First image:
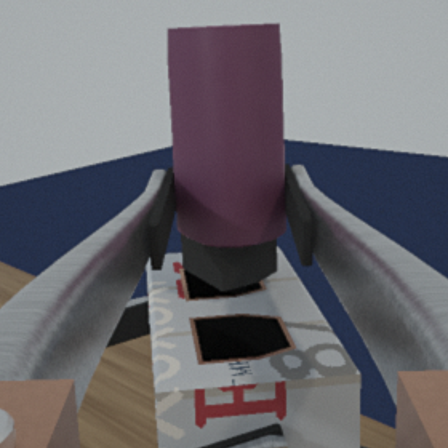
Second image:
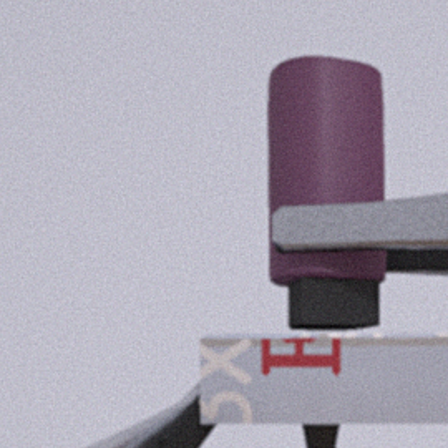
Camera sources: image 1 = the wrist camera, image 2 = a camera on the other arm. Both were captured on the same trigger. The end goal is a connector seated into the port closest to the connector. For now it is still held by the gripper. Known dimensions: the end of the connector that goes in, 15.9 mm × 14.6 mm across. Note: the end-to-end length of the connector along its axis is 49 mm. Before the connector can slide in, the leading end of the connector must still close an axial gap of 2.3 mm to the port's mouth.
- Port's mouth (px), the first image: [222, 281]
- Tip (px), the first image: [232, 272]
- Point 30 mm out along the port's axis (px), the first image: [217, 138]
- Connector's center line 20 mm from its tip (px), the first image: [228, 176]
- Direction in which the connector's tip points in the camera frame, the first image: [0.05, 0.98, 0.22]
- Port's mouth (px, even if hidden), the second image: [320, 339]
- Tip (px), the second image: [328, 328]
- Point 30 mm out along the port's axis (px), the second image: [320, 186]
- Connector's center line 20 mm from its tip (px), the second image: [327, 227]
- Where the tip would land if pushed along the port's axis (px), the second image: [328, 339]
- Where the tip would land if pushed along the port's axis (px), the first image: [233, 282]

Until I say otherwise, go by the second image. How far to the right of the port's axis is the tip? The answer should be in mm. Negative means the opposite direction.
+1.5

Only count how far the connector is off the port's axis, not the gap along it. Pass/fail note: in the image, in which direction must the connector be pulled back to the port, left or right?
Left

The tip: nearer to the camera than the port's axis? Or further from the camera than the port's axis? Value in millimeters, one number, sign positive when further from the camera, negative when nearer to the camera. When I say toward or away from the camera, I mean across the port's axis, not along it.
+2.0

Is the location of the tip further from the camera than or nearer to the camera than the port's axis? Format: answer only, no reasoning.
Further

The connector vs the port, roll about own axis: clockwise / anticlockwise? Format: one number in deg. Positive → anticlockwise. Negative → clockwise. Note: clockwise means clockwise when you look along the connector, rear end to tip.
+24

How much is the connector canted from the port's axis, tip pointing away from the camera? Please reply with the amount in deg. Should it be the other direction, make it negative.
+1

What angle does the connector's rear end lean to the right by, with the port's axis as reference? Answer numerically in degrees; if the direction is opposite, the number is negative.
0

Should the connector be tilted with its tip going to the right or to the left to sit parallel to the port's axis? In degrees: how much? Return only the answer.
0 deg
